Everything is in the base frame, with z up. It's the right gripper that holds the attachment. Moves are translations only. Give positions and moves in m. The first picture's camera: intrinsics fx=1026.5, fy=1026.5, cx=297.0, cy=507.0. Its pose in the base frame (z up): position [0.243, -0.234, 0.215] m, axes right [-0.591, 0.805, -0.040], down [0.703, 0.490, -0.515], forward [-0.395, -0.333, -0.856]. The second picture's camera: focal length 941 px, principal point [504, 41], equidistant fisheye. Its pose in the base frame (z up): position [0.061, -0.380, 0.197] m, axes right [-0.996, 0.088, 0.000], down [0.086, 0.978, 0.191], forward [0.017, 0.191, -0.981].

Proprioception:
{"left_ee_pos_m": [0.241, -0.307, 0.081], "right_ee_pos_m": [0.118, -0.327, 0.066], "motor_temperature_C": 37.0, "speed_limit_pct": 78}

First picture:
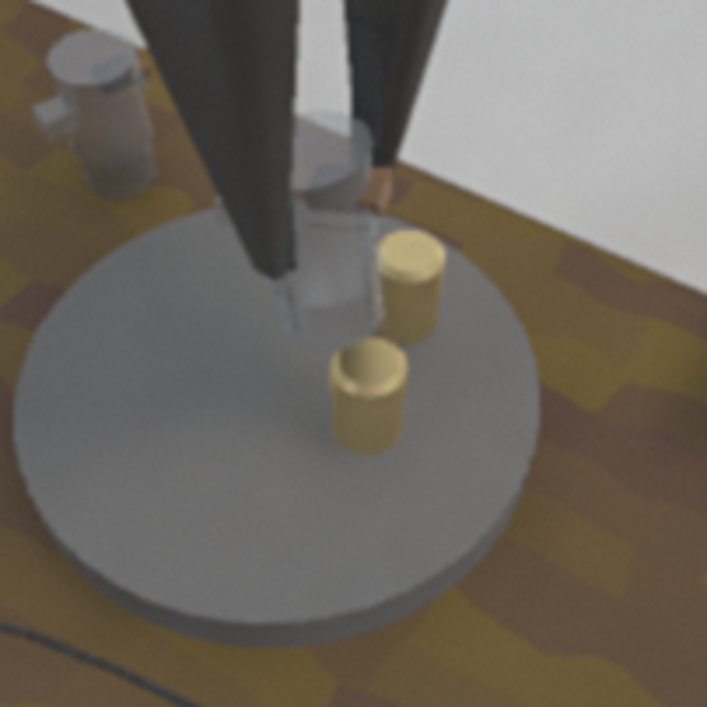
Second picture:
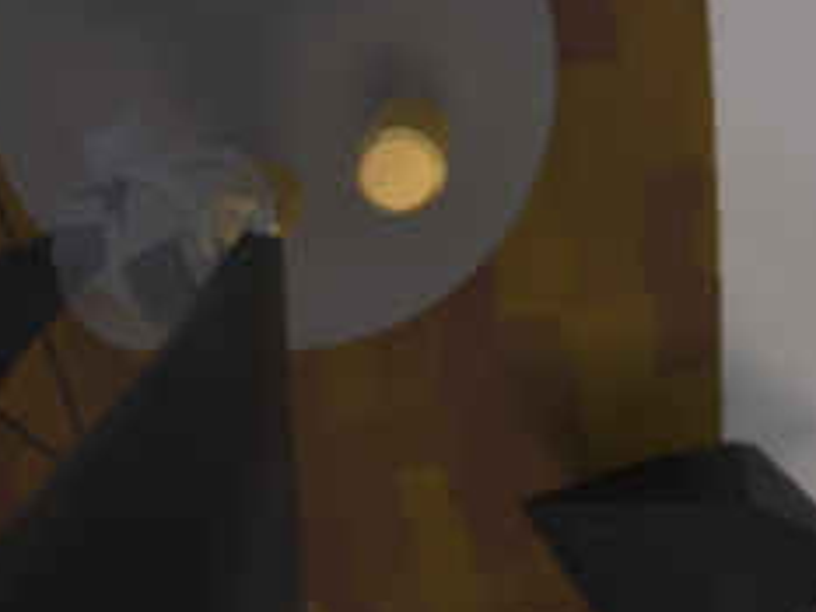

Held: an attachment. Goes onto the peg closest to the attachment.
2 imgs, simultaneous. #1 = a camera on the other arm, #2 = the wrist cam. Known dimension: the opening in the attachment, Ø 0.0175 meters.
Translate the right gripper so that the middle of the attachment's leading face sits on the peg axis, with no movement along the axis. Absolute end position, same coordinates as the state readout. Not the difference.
[0.119, -0.317, 0.066]
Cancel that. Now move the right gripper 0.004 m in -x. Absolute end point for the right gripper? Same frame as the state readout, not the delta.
[0.114, -0.327, 0.066]
